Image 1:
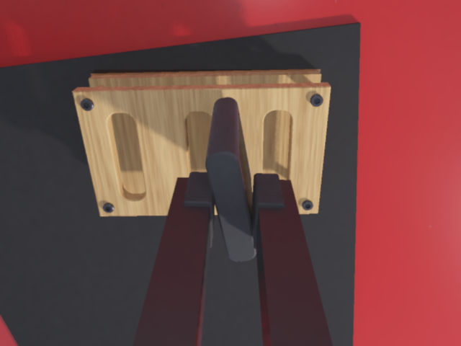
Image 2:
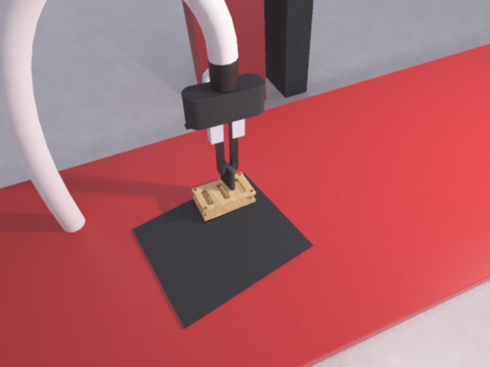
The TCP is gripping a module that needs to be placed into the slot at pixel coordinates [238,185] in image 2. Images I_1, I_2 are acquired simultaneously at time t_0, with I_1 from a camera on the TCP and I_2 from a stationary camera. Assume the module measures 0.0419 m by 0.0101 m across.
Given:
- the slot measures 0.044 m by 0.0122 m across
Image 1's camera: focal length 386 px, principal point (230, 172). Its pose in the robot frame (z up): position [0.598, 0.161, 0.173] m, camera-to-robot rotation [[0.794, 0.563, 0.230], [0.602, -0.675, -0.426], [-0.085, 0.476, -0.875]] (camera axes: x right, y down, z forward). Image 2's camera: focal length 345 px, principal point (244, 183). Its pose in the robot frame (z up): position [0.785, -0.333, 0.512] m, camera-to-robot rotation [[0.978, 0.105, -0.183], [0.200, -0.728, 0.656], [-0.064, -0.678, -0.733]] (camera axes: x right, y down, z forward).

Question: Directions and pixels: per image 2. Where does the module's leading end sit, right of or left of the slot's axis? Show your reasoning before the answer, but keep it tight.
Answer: Leading end at (227, 184), slot at (238, 185)
Gap along the axis ≈ 3.9 mm
Pushed straight in, it lands at (227, 185)
Its miss has a component of 10.8 px left
Scale that way ≈ 0.51 px/mm
Offset = 10.8 / 0.51 = 21.2 mm
So: Left
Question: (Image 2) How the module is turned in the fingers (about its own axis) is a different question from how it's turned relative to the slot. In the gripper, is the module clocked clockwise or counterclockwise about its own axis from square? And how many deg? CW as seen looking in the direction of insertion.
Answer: Counterclockwise, 12°
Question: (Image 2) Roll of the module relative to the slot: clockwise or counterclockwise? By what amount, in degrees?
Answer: Counterclockwise, 9°
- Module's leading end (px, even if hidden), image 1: (233, 143)
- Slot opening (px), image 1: (276, 157)
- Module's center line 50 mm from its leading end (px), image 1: (232, 209)
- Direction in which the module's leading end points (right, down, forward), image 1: [0.01, -0.48, 0.88]
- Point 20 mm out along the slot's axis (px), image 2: (238, 177)
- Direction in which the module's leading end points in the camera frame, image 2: [-0.01, 0.70, 0.72]
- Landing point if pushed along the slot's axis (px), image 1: (233, 139)
